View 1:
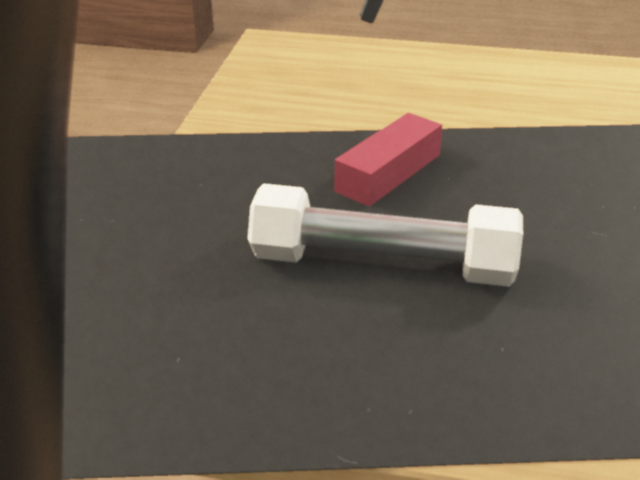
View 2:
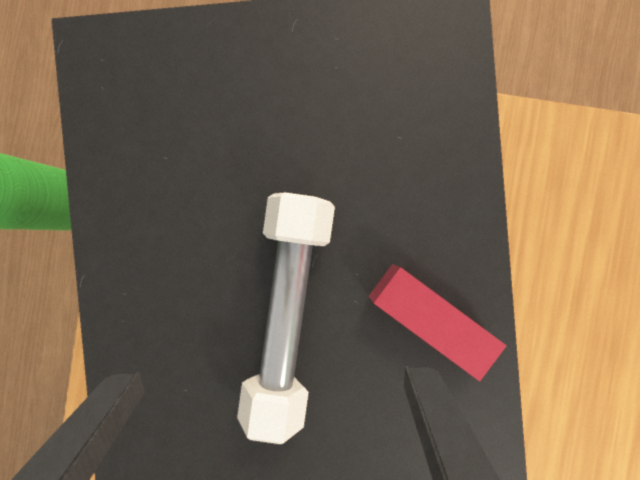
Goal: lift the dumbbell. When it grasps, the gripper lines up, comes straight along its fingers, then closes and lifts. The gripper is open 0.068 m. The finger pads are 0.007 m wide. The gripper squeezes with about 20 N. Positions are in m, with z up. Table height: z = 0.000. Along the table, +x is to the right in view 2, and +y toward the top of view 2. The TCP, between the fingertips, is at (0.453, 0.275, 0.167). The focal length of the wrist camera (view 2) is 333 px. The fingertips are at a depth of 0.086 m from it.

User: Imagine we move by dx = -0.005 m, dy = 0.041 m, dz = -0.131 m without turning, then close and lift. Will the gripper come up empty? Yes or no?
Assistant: Yes

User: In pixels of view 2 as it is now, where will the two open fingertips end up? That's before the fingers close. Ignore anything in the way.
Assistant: (243, 230) and (347, 228)

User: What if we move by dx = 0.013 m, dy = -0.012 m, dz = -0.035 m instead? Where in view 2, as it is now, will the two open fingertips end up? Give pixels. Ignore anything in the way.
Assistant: (230, 372) and (416, 368)

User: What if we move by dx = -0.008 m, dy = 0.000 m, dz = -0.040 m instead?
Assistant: (176, 335) and (356, 331)
